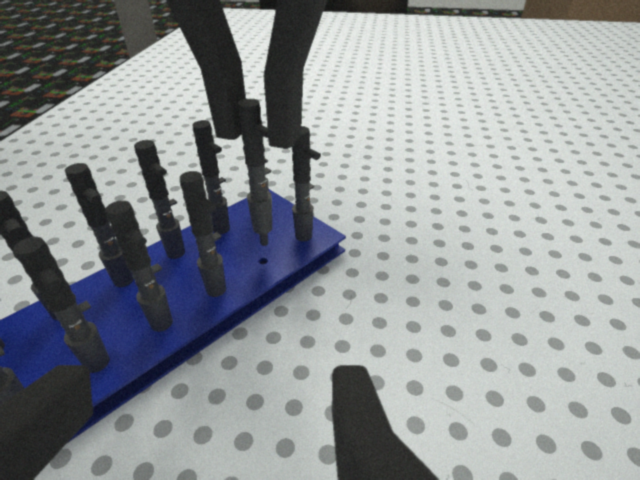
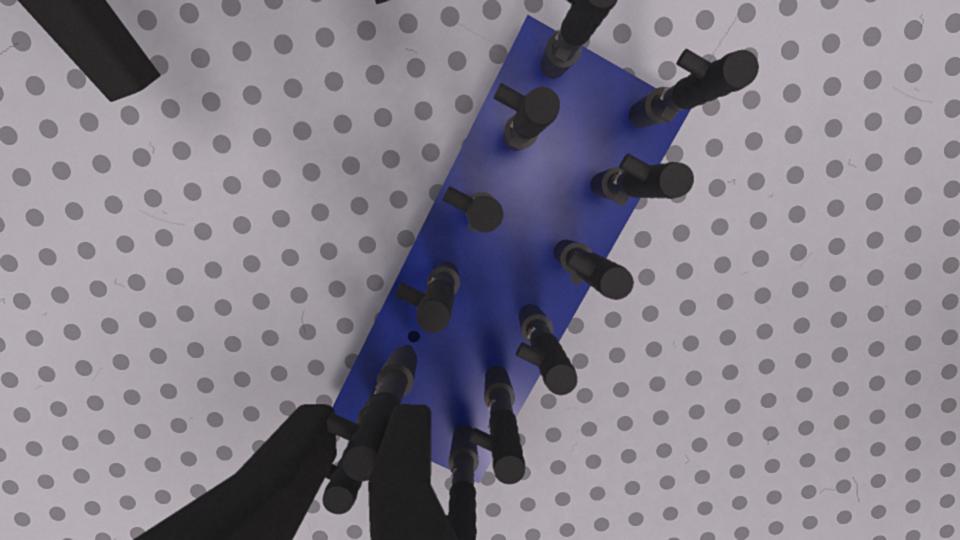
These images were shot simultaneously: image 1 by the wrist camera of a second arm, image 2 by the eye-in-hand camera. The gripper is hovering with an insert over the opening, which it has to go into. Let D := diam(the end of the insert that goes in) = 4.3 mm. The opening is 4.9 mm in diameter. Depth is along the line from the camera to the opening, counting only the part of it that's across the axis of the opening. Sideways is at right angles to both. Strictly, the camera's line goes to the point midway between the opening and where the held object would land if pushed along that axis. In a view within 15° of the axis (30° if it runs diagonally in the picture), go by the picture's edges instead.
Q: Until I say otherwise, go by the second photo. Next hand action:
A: Shift the insert 2 mm toward the viewer. Then slide it straight in.
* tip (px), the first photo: (264, 243)
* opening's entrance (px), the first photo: (263, 260)
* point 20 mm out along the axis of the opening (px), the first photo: (259, 231)
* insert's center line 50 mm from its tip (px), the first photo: (254, 156)
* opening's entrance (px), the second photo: (413, 336)
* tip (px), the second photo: (407, 350)
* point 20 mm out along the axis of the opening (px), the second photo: (406, 353)
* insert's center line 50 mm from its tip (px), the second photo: (382, 412)
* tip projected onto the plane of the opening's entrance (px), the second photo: (411, 340)
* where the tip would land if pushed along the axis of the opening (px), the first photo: (266, 259)
